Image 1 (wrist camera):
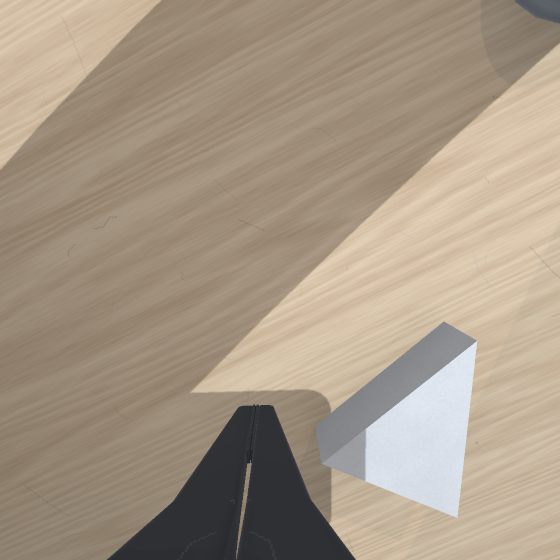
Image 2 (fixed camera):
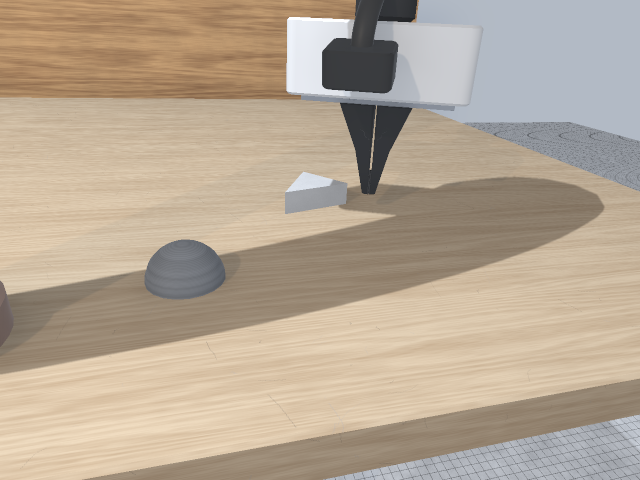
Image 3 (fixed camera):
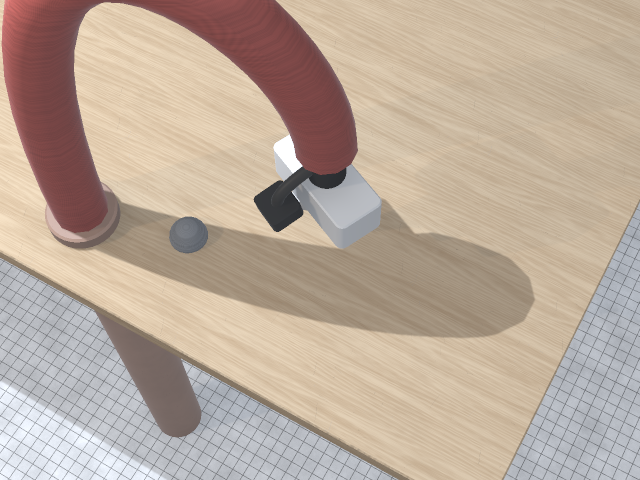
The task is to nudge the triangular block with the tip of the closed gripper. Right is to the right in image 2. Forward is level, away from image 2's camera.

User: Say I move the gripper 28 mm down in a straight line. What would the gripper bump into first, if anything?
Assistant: The table
